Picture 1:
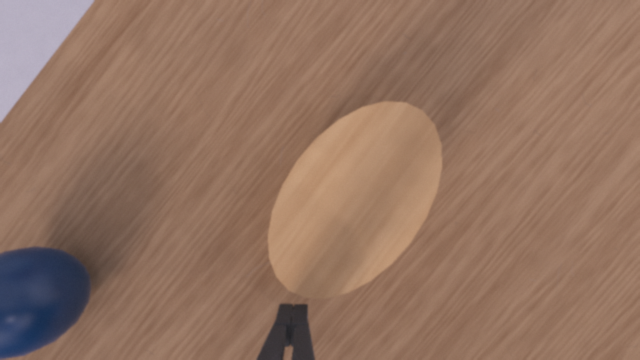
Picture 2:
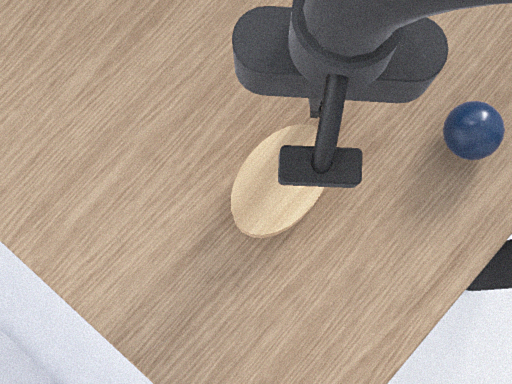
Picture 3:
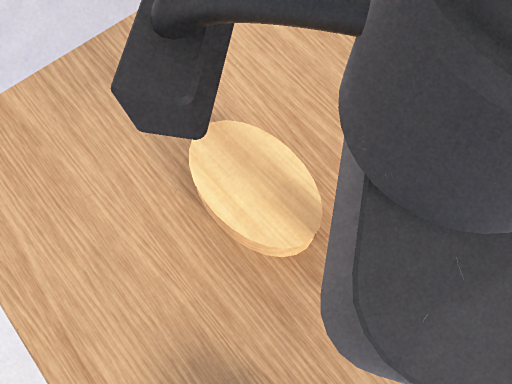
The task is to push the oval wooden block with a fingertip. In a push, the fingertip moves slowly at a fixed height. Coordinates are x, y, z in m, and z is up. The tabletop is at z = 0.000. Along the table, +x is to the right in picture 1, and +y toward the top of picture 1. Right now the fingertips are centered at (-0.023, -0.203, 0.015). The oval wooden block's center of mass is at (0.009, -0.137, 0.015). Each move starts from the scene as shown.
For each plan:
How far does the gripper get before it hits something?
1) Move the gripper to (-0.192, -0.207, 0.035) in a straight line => About 0.109 m
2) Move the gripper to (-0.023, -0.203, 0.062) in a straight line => All the way
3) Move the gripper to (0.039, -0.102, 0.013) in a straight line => About 0.012 m
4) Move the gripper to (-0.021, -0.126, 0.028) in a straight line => About 0.010 m
